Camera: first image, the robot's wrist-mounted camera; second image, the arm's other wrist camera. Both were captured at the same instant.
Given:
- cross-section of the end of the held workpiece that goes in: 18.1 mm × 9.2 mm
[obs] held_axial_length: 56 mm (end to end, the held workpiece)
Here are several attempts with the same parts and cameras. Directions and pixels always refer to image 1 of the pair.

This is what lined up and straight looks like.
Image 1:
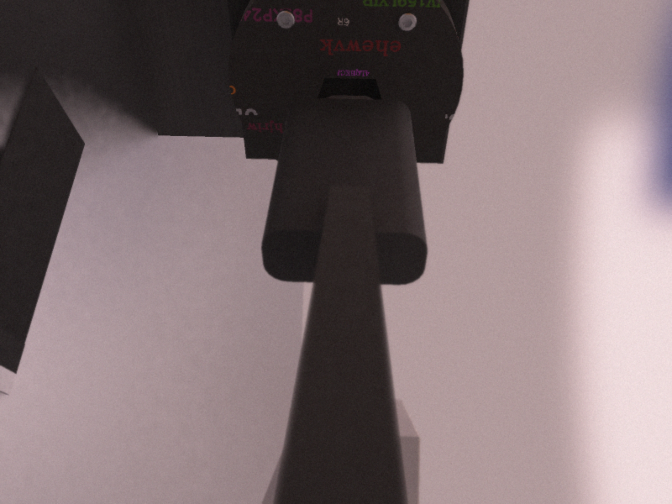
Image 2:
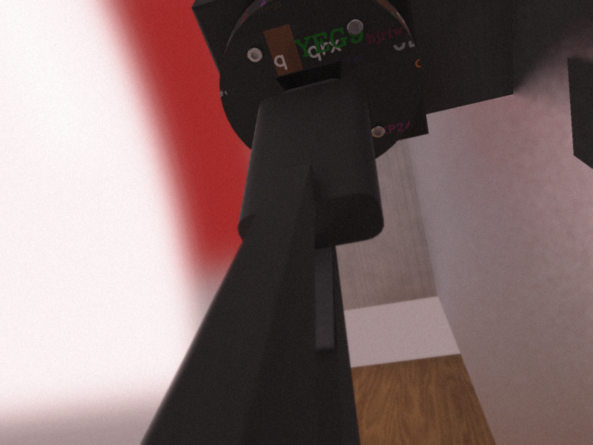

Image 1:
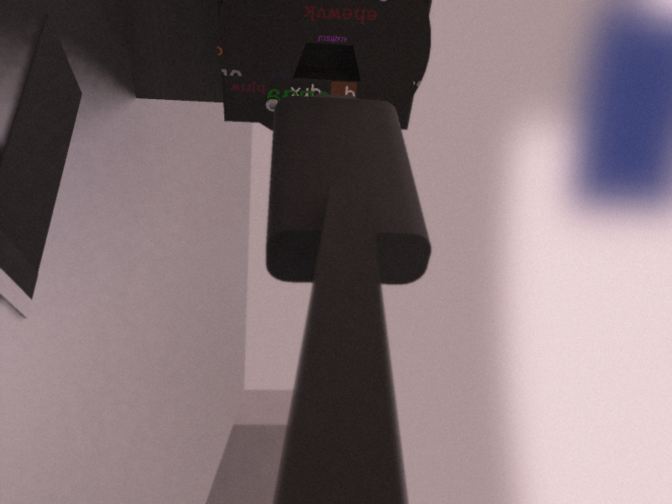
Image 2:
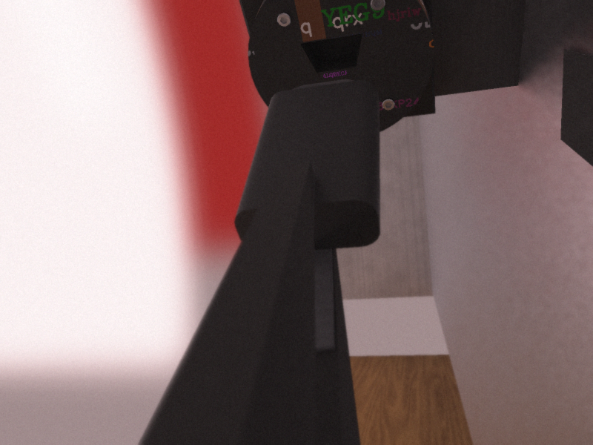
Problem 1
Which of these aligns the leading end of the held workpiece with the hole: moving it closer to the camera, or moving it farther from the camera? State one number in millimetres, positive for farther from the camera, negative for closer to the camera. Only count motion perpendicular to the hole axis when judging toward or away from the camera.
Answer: 0
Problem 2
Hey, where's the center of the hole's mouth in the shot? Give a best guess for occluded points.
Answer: (328,62)
